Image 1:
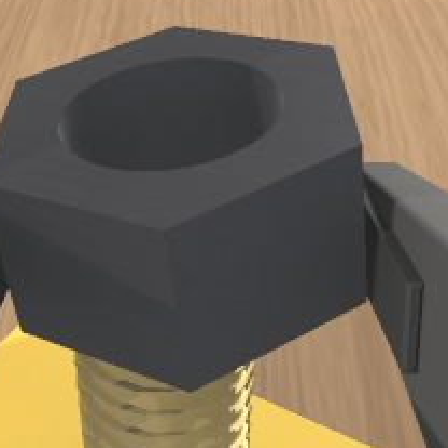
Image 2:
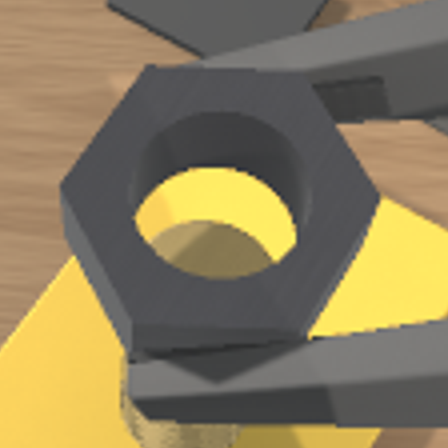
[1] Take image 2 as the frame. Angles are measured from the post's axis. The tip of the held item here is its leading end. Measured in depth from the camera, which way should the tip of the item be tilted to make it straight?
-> Toward the camera
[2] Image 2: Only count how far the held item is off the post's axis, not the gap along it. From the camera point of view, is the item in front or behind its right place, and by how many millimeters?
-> Behind, 3.7 mm
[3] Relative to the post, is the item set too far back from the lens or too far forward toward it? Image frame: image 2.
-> Too far back from the lens, 3.7 mm.
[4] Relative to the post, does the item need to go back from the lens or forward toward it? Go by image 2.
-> Forward toward the lens, 3.7 mm.
